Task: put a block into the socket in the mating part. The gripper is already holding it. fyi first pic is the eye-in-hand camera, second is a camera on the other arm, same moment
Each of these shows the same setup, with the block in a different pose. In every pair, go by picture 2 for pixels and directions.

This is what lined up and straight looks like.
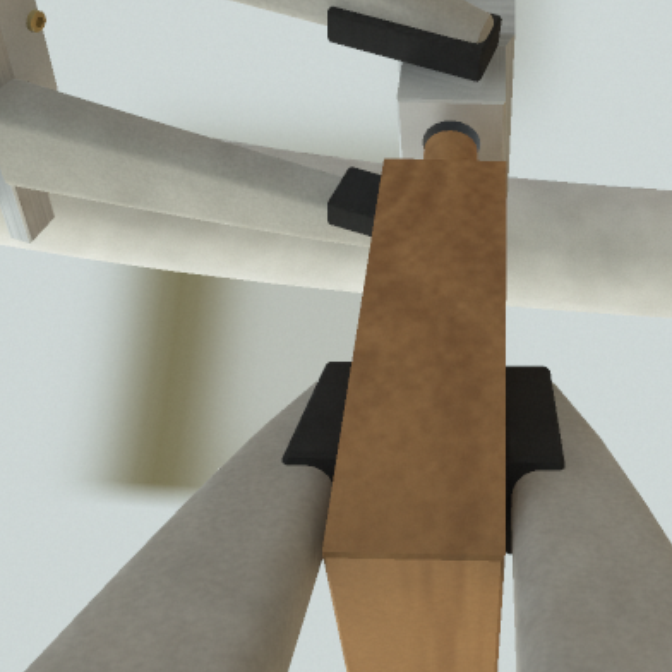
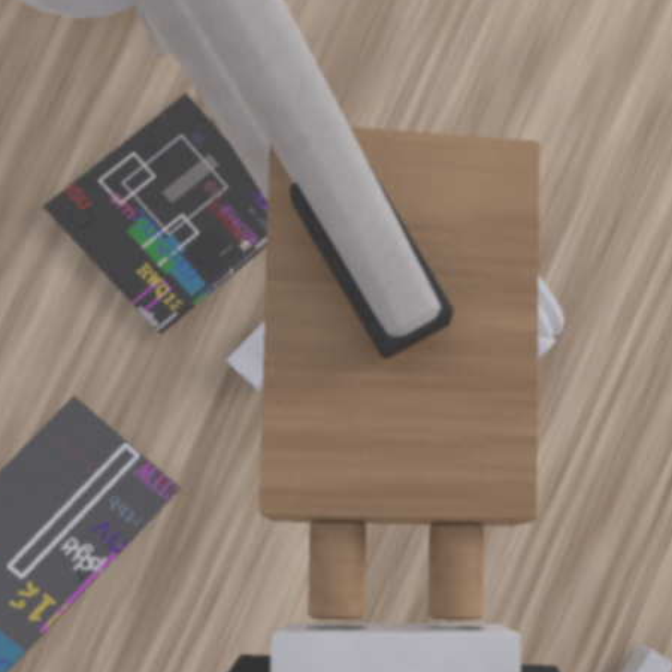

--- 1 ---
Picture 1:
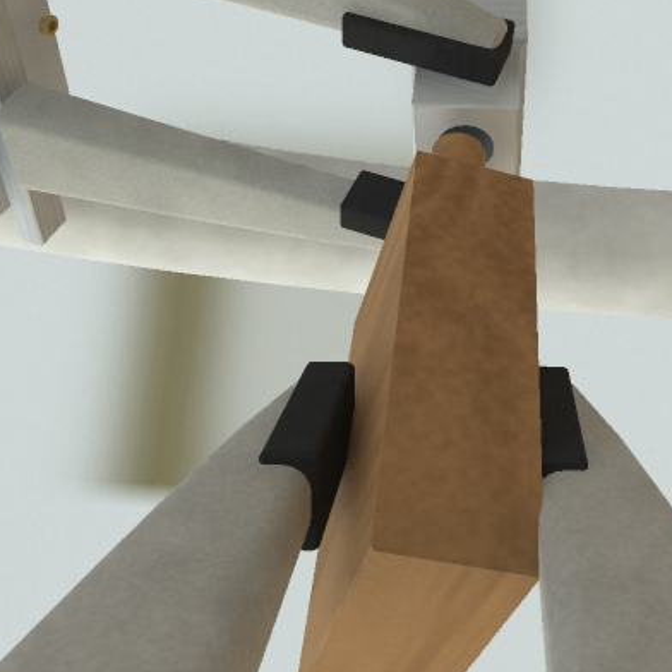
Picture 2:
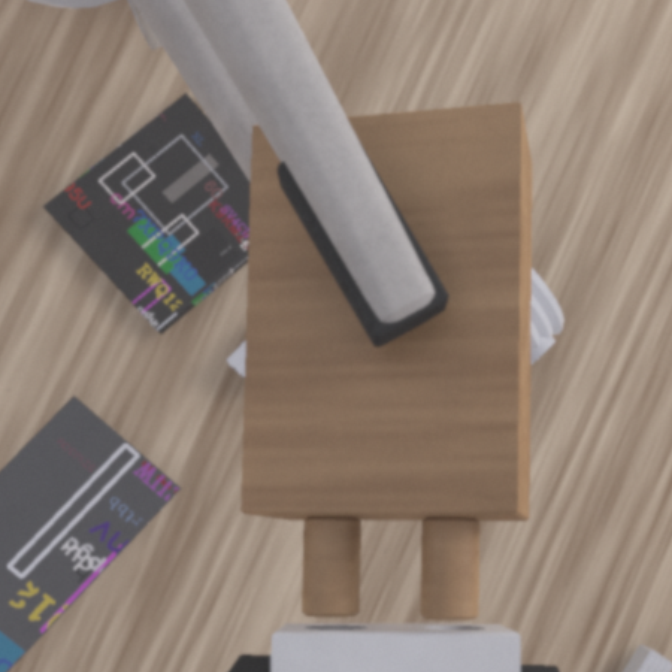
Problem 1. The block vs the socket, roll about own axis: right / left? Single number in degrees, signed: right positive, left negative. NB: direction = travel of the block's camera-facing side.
-17
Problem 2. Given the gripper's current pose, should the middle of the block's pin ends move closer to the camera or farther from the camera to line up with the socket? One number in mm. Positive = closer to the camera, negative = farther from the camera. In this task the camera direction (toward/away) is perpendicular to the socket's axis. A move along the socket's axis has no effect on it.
-3.8
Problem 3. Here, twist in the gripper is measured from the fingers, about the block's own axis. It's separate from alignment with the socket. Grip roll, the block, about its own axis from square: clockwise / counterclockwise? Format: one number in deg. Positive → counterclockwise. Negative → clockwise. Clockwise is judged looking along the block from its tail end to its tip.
-17
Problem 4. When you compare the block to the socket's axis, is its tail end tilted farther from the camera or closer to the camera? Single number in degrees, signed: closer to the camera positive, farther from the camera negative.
0

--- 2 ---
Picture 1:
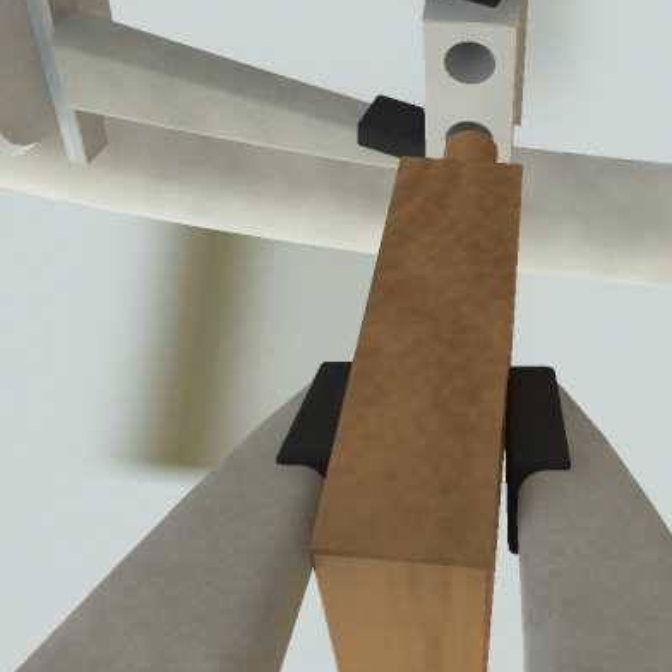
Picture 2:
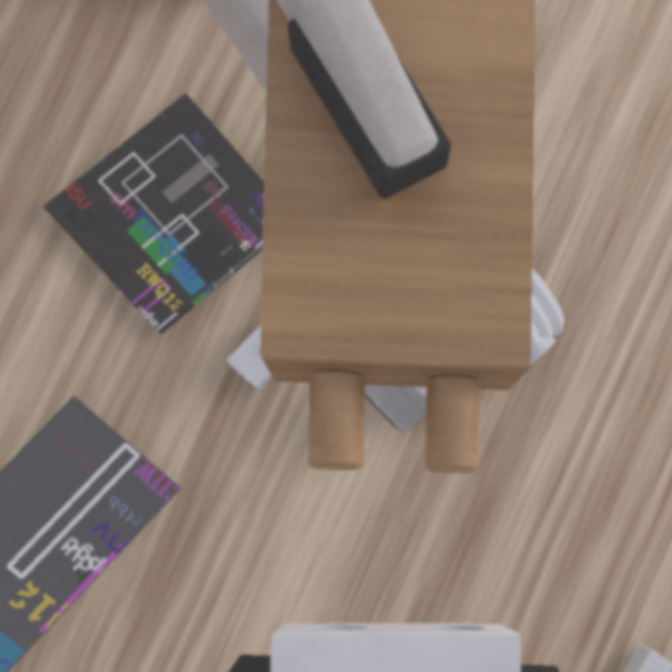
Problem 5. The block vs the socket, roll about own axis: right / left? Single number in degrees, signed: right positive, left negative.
0
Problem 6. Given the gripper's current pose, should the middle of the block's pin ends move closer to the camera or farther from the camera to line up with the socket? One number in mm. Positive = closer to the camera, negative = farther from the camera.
+2.1
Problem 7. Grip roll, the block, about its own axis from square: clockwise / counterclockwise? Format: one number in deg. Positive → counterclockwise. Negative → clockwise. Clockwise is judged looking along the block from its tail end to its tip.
0
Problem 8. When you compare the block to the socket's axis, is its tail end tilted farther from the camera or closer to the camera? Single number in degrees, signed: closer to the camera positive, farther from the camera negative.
+2

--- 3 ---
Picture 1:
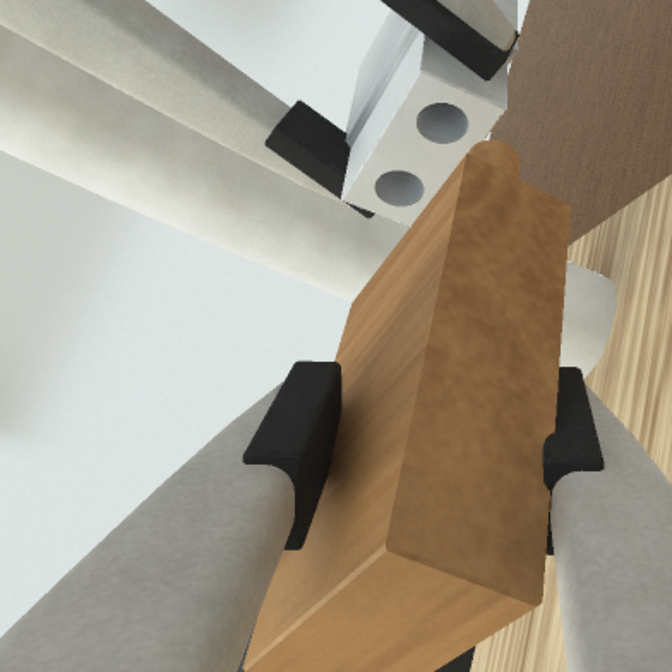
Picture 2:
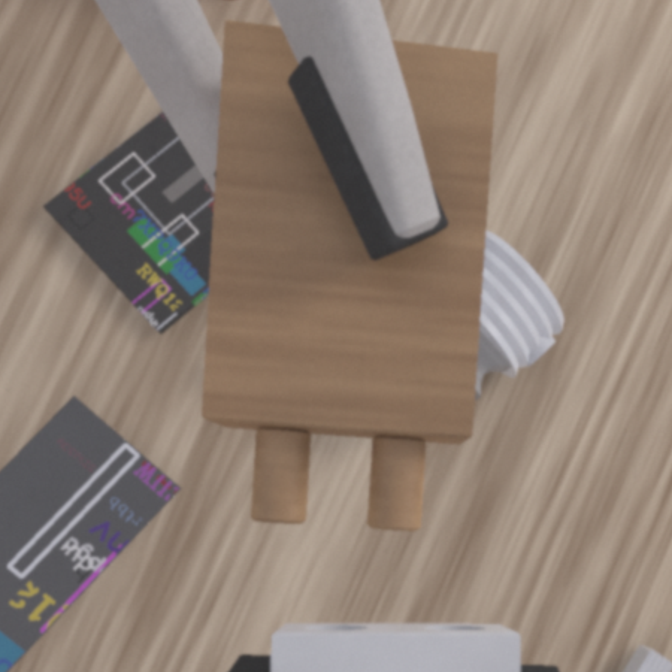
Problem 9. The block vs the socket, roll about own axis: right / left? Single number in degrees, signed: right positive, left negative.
-1
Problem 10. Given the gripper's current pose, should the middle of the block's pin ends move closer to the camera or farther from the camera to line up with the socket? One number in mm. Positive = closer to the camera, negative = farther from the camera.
+5.4
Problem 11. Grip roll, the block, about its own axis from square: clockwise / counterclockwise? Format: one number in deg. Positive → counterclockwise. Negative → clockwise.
-29
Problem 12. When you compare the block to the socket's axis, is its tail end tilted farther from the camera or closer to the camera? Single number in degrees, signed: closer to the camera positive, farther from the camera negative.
+5

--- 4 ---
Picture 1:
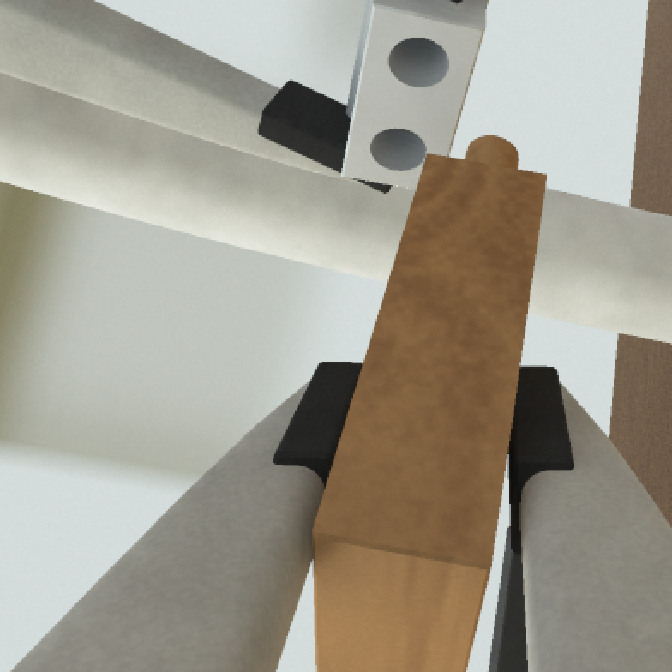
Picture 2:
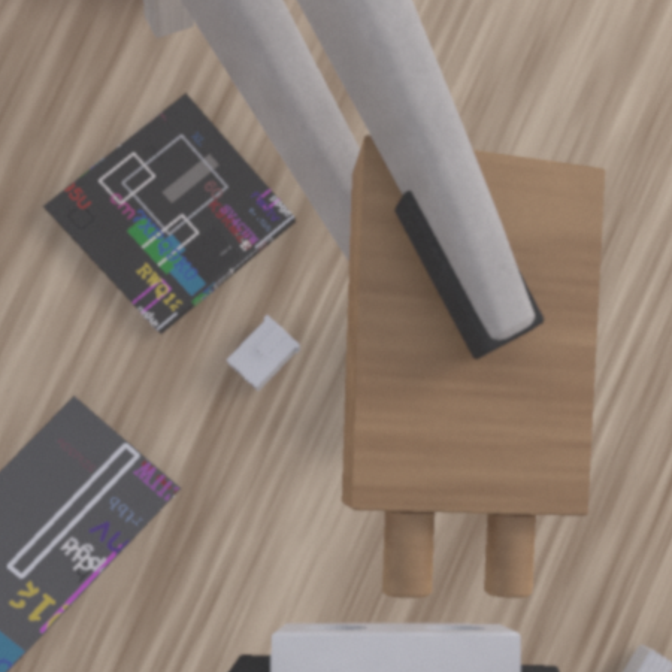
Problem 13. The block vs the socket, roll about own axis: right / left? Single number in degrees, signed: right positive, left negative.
+7
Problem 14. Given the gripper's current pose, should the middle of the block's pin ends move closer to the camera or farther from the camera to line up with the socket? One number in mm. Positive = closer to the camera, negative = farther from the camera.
+17.1
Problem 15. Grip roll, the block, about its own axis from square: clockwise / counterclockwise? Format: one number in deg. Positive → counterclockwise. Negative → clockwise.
-5
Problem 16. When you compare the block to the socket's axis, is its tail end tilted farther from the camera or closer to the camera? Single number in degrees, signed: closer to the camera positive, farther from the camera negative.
+7

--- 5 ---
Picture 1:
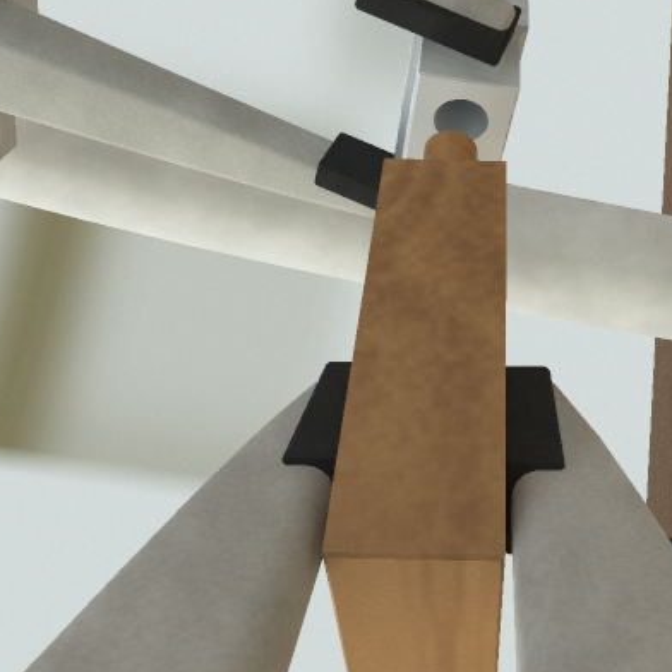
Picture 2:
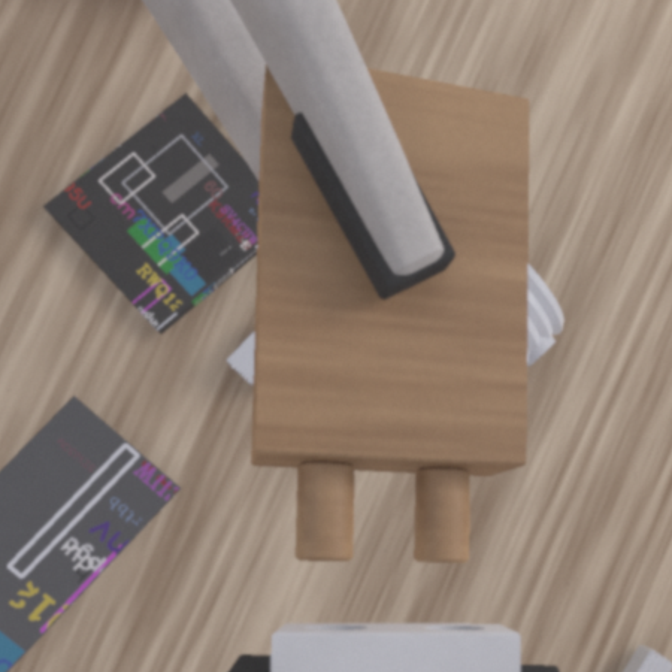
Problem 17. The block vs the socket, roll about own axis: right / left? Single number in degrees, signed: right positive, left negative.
+10
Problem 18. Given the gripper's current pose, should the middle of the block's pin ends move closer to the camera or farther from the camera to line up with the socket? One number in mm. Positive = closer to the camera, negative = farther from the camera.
-0.1
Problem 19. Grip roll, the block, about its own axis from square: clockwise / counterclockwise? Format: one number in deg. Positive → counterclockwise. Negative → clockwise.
0
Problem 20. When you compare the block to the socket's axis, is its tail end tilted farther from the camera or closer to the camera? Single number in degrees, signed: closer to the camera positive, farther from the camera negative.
0
